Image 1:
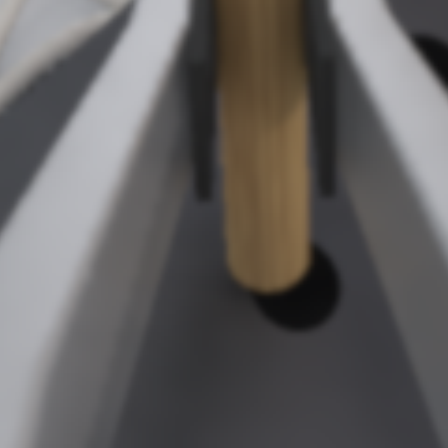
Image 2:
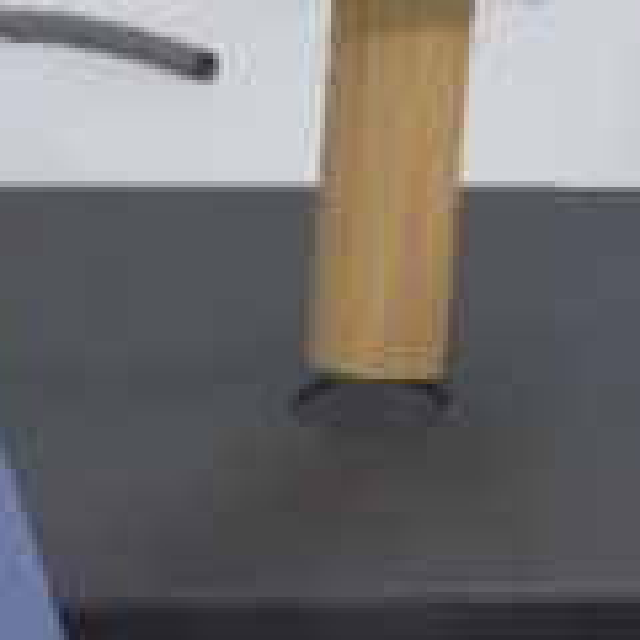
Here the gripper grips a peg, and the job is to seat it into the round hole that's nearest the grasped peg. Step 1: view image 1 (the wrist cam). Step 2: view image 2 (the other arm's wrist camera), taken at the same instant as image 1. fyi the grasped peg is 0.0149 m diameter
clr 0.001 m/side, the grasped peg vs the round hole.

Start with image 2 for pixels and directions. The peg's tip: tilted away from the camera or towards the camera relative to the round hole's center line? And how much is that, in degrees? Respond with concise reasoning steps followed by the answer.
If it were straight, the peg would be seen about 66° from end-on
It's seen about 78° from end-on
Its upper end leans 78 - 66 = 12° away from the camera, so its tip points towards the camera
=> 12° towards
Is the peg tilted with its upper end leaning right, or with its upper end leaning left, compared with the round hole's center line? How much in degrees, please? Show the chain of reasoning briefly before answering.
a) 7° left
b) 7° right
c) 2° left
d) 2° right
Tip at (374, 363)
30 mm back along its center line: (396, 87)
If it were straight, that would be at (364, 97)
The difference has a component of 32.7 px right
At about 9.59 px/mm, that's 32.7 / 9.59 = 3.4 mm
Its upper end leans asin(3.4 / 30) = 7° that way, so its tip points left
=> b
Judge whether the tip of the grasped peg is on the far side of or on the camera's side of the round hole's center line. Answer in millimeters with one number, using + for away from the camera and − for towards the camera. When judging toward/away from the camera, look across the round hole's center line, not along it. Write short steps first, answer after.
Image 2: tip at (374, 363), round hole at (371, 403)
Image 1: tip at (268, 254), round hole at (295, 282)
Let g be the gap along the axis, d the offset away from image 2's camera, and s the offset to the right in image 2
s ≈ 0.5 mm
In image 2 it looks 4.4 mm out along the axis: 0.9 g + 0.43 d = 4.4
In image 1 it looks -5.8 mm across the axis (right is positive): -0.95 d + 0.31 s = -5.8
Solving: g = 1.9 mm, d = 6.3 mm
=> 6.3
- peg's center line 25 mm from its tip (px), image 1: (264, 142)
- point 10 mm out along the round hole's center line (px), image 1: (301, 249)
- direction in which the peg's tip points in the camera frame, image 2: [-0.13, 0.93, 0.34]
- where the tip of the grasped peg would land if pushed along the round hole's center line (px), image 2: (375, 379)
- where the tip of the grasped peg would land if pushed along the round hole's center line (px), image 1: (267, 260)
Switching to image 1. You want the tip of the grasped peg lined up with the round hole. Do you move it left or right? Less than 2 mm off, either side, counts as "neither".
right
